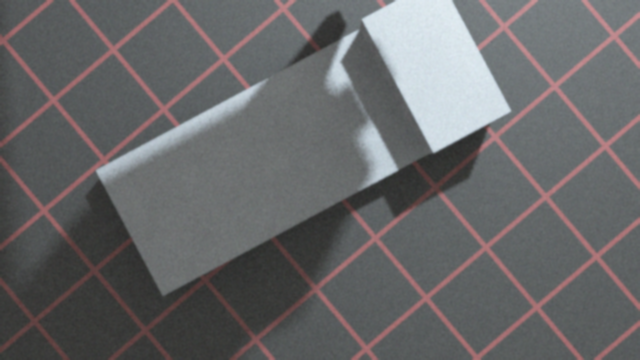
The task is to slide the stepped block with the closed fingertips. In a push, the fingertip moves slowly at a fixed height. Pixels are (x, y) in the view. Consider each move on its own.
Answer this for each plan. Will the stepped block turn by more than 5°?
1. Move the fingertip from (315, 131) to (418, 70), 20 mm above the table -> No
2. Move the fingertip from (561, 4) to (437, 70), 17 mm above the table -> No
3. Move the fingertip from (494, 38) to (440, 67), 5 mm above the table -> No
